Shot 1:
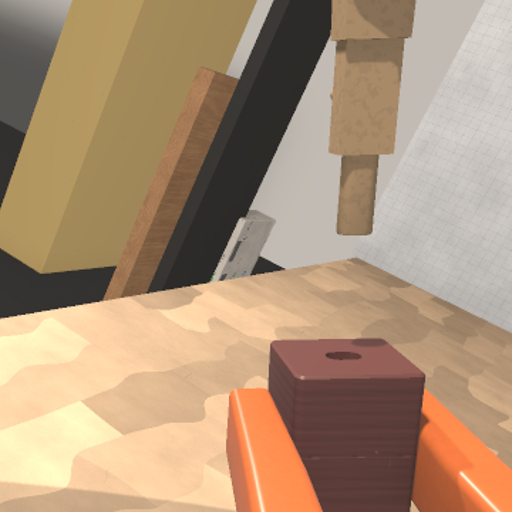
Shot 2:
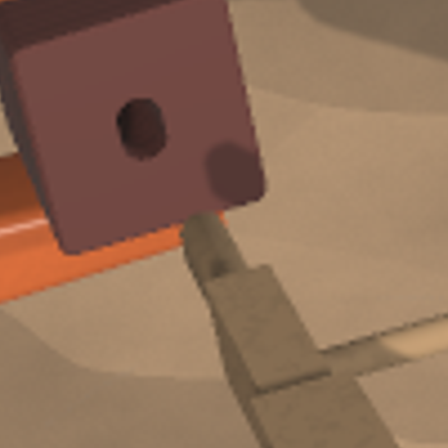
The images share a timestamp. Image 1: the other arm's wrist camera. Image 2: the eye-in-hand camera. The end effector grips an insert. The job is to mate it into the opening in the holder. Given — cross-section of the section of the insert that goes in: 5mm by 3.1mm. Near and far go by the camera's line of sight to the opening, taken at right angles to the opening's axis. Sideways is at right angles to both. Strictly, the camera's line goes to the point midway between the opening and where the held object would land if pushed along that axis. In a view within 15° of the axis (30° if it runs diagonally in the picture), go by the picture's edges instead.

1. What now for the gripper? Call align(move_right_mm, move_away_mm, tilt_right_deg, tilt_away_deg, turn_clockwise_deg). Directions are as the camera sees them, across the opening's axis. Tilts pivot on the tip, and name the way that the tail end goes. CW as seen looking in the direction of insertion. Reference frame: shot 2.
align(-0.1, -0.1, 0, 0, 0)
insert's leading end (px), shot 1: (353, 233)
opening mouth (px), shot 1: (343, 355)
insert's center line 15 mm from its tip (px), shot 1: (362, 127)
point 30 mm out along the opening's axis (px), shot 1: (359, 155)
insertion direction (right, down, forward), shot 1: [0.03, 0.96, 0.28]
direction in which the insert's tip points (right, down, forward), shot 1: [0.03, 0.96, 0.28]
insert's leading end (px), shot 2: (204, 241)
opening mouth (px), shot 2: (141, 129)
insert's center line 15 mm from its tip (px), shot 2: (261, 347)
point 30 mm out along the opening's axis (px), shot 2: (243, 317)
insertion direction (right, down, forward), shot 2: [-0.03, -0.48, 0.88]
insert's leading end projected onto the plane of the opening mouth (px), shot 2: (143, 129)
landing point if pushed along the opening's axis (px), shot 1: (343, 355)
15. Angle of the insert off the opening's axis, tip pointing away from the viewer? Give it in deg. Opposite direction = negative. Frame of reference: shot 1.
0
